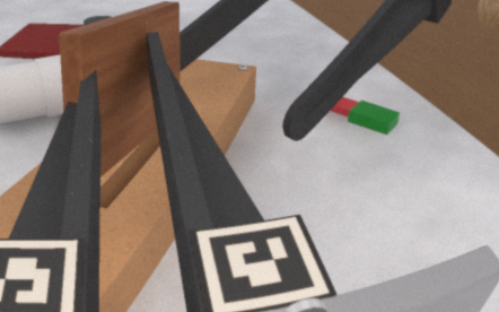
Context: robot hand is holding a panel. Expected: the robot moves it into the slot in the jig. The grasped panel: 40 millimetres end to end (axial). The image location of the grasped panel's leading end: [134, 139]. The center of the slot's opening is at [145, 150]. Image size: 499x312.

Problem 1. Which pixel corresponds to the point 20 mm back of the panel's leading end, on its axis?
[132, 79]

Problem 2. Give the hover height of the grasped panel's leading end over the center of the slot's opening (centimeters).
1.44

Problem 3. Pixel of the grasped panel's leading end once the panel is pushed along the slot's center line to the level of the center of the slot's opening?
[136, 176]

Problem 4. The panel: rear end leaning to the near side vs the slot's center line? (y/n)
No

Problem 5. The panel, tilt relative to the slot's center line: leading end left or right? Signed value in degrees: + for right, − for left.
-1

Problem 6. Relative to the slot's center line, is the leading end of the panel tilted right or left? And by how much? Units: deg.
1 deg left

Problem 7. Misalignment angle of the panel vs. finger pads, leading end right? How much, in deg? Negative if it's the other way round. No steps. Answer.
-2

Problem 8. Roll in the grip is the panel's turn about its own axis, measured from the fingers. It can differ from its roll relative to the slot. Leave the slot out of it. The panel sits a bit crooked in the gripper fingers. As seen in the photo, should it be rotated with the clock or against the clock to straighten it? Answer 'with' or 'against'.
against

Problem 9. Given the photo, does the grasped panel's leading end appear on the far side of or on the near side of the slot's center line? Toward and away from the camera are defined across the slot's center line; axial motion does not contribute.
Near side

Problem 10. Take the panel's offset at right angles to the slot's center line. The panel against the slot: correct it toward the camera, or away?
away

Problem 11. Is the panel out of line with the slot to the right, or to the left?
left

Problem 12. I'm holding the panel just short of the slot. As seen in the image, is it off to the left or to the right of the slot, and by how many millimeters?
To the left, 3.4 mm
